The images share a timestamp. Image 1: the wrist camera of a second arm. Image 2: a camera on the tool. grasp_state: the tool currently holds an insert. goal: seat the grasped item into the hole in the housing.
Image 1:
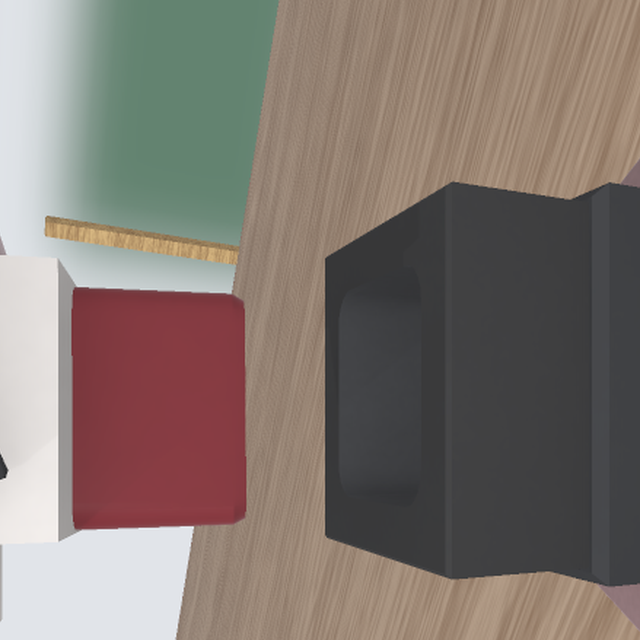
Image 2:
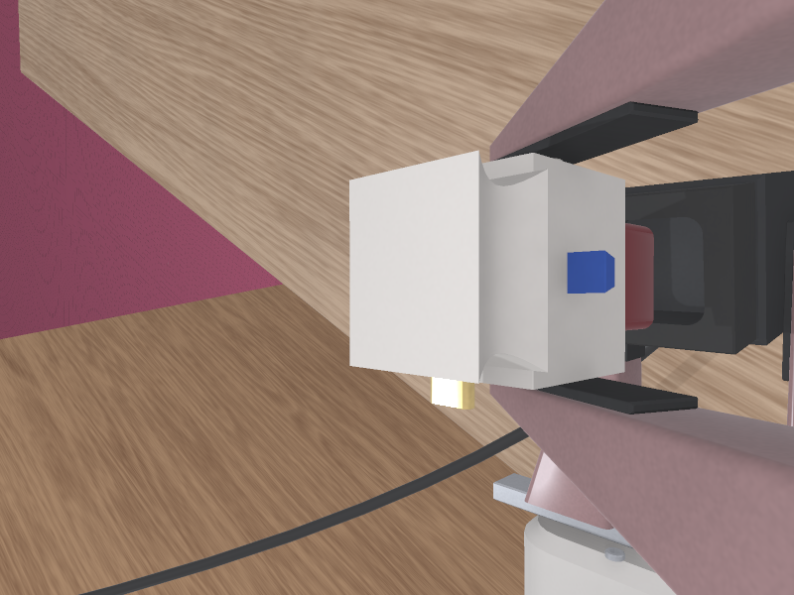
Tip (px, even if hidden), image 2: x=606, y=278
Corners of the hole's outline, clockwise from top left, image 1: x=338, y=295, x=421, y=257, x=421, y=510, x=338, y=495
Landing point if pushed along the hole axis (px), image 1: x=373, y=415
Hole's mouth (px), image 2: x=647, y=271

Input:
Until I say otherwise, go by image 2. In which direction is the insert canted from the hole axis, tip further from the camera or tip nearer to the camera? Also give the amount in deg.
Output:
Further, 3 degrees

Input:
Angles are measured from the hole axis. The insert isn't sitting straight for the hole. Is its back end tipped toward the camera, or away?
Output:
Toward
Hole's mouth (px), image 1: x=375, y=390
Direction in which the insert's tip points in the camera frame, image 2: [0.73, 0.00, 0.69]
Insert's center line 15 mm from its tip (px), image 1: x=58, y=414

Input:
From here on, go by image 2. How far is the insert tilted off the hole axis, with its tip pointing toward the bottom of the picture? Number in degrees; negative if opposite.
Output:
+10

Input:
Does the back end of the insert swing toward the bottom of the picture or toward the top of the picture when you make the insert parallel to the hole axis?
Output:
Down

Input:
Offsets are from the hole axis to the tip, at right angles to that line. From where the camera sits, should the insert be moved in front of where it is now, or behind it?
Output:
in front

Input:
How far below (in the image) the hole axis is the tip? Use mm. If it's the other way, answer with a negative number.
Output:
-1.2

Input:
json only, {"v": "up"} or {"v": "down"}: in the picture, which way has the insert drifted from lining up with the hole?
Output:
{"v": "up"}
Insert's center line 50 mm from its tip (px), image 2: x=428, y=271
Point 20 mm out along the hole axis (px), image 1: x=156, y=384

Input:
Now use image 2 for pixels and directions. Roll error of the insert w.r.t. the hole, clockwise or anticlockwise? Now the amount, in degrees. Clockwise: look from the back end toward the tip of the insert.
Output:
Anticlockwise, 2 degrees

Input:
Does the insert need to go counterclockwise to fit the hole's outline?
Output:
No
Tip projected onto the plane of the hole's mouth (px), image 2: x=635, y=269
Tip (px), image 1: x=240, y=414

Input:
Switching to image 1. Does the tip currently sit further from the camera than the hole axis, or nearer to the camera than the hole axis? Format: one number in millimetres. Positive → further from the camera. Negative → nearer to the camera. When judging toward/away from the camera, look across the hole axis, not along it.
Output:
+0.4

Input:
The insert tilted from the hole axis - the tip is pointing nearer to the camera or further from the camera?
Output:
Nearer

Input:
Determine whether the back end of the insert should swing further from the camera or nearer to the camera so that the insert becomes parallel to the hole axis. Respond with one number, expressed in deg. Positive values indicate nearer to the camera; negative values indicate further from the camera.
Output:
+10

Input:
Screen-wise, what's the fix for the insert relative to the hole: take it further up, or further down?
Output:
Take it further up on the screen.

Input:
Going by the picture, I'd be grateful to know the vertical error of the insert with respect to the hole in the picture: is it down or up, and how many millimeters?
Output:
Down, 2.5 mm
